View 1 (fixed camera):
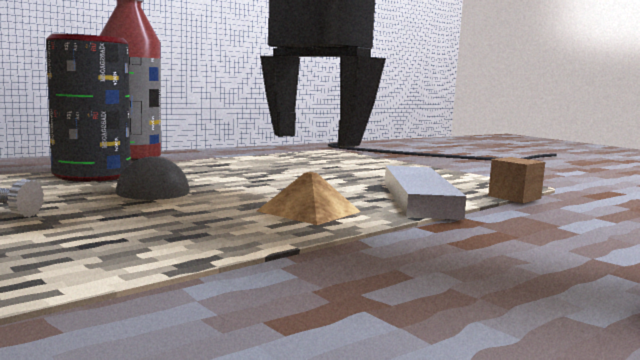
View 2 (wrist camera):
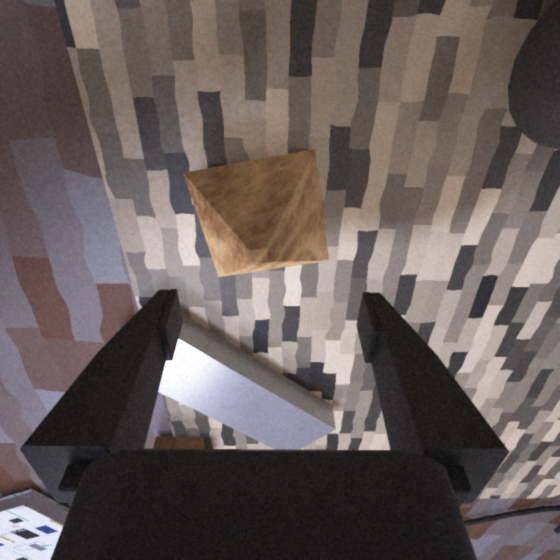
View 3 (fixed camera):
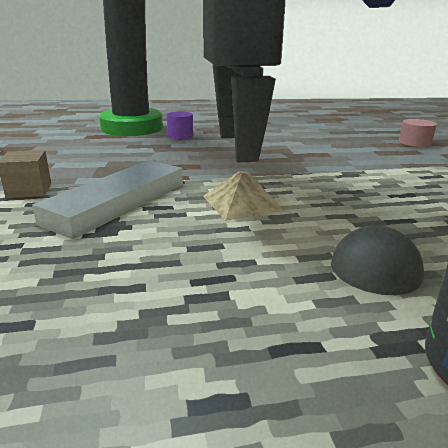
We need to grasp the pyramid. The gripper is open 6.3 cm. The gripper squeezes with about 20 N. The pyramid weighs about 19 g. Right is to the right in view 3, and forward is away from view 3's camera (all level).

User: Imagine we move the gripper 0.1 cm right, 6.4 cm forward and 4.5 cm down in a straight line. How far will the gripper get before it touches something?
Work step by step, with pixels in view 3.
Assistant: Path of the gripper's tip: (237, 148) to (235, 174)
Height above the table: 5.1 cm to 0.6 cm
After 4.0 cm, a finger hits the pyramid at (241, 175).
Answer: About 4.0 cm
